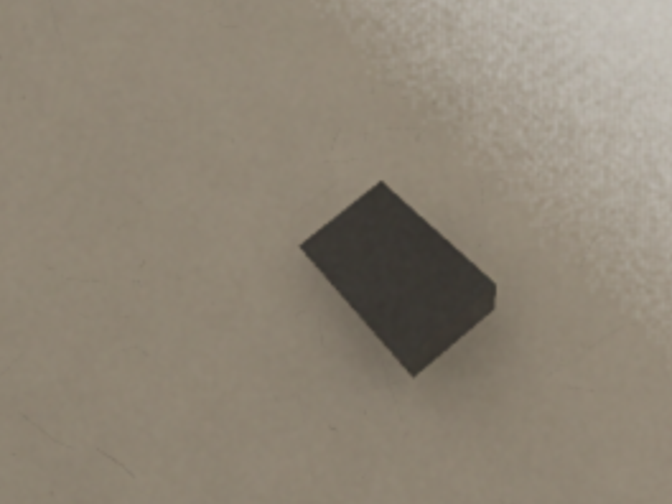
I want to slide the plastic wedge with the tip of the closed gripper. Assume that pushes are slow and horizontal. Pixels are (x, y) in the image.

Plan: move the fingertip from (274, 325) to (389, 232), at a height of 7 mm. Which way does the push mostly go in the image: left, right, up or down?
right

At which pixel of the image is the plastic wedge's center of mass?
(409, 287)

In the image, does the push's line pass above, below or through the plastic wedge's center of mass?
Above it

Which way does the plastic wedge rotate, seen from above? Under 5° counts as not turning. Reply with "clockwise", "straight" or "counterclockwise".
clockwise
